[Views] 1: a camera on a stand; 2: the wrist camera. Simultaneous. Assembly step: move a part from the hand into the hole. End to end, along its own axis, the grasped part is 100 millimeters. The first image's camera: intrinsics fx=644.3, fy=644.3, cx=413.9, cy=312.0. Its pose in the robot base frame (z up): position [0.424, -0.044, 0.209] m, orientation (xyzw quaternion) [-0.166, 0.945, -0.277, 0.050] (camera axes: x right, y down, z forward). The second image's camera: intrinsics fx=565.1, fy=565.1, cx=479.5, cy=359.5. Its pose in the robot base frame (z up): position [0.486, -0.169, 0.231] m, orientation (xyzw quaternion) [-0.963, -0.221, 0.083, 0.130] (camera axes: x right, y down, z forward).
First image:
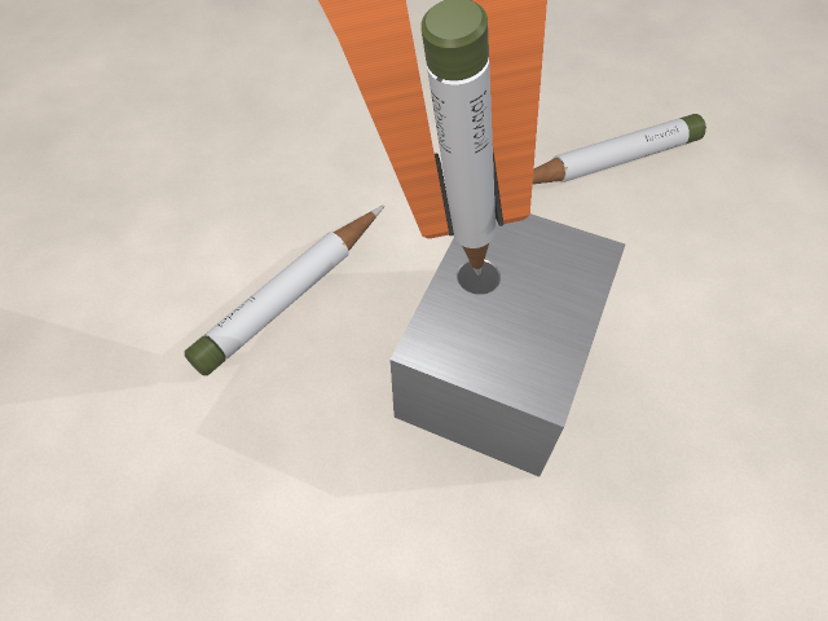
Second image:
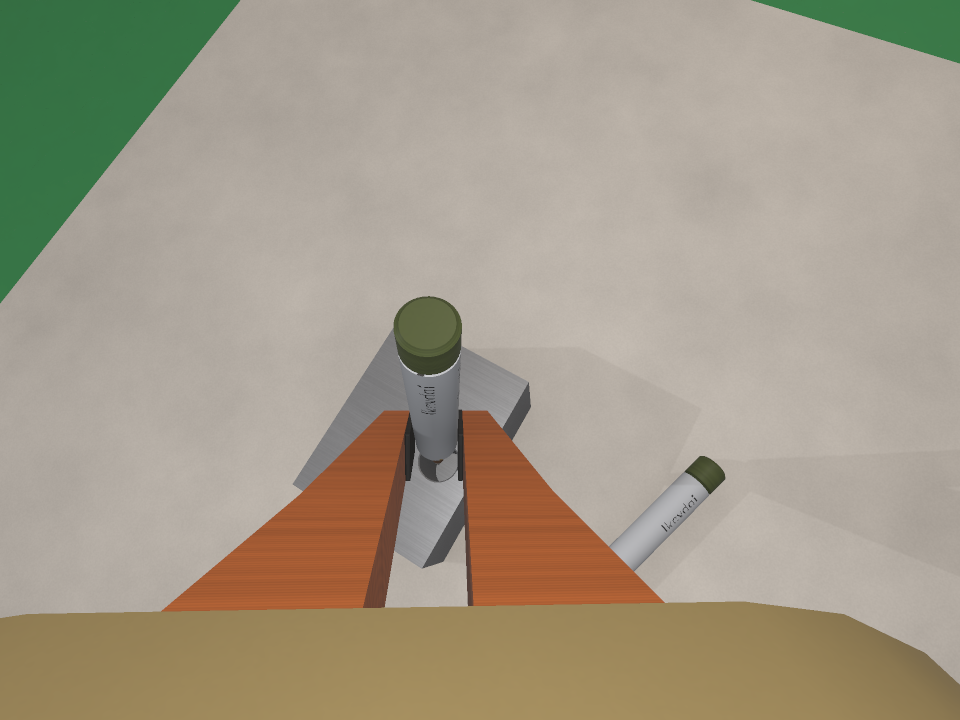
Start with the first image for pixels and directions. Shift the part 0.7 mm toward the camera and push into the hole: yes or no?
No. Tilt the part's tail end 6.1° right and 9.7° away from the camera, pivoting on its leading end. Then make that move, and push it straight in.
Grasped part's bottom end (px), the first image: (478, 273)
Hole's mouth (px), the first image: (478, 276)
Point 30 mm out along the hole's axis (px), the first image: (487, 213)
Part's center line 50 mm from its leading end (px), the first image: (469, 181)
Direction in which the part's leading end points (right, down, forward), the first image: [0.13, 0.41, 0.90]
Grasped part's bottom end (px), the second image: (438, 463)
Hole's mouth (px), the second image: (438, 461)
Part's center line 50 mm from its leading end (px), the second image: (434, 415)
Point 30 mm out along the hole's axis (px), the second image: (420, 448)
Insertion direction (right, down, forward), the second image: [0.10, 0.29, 0.95]
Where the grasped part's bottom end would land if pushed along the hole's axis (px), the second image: (438, 463)
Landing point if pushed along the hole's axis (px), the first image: (478, 274)

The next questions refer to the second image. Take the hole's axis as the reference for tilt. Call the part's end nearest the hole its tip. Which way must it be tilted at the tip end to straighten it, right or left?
right
